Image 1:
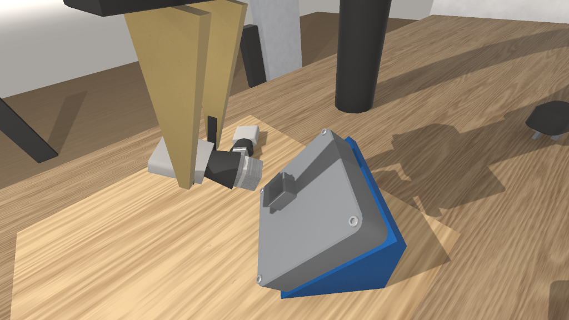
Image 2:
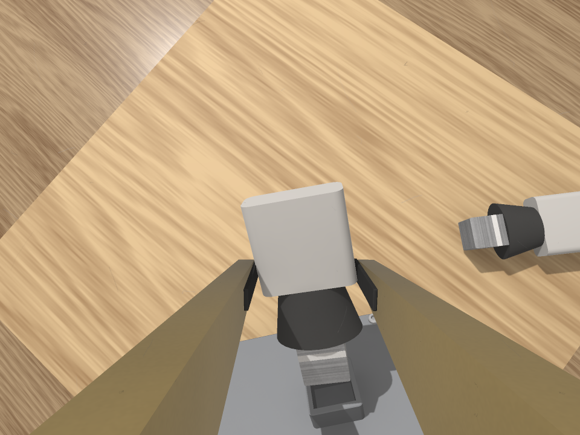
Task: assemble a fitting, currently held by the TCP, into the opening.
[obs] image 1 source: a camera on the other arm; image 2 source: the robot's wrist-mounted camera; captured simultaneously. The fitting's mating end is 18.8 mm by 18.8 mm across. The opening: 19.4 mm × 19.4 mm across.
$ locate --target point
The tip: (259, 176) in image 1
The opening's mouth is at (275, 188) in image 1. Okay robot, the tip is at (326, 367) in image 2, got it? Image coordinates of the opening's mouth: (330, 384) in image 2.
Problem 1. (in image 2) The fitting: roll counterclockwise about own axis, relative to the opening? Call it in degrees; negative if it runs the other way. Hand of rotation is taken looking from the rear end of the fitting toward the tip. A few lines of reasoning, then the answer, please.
Across its tip, its midline runs from (306, 369) to (347, 365)
Matched to the opening, that would run from (306, 371) to (347, 363)
So it's rolled about 6° clockwise
Final answer: -6
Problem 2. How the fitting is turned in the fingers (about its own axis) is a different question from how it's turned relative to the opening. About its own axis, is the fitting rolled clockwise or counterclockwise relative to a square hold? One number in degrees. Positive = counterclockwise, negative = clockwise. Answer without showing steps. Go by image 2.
-3
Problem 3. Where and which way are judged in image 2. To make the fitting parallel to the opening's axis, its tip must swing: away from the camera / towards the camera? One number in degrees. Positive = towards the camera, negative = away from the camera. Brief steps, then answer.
Tip at (326, 367)
50 mm back along its center line: (305, 264)
If it were straight, that would be at (306, 287)
The difference has a component of 27.2 px away from the camera
At about 1.93 px/mm, that's 27.2 / 1.93 = 14.1 mm
Its rear end leans asin(14.1 / 50) = 16° that way, so its tip points towards the camera
Final answer: -16
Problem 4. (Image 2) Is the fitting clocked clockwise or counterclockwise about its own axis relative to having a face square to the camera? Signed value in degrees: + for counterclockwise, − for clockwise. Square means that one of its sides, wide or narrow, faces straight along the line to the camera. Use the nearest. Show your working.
Across its tip, its midline runs from (306, 369) to (347, 365)
Square to the camera, that would run from (306, 371) to (347, 363)
So it's rolled about 6° clockwise
Final answer: -6
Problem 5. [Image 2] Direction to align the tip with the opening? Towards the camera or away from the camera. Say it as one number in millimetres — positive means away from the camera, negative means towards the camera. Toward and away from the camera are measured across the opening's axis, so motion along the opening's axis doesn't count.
4.1
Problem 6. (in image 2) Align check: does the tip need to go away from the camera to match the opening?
Yes
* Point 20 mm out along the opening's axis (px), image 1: (257, 179)
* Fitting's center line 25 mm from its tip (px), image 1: (229, 168)
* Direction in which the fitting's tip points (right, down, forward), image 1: [0.92, 0.27, 0.28]
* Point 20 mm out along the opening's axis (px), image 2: (324, 360)
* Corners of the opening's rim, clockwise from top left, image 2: (307, 369), (346, 361), (356, 400), (313, 408)
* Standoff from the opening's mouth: 20.7 mm
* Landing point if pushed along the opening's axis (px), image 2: (333, 392)
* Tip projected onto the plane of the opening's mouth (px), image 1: (278, 185)
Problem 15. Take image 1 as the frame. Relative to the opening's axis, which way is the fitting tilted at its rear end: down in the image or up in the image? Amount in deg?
11 degrees down
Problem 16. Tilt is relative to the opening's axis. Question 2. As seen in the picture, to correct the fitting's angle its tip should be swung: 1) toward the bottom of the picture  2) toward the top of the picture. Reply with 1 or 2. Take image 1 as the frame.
1
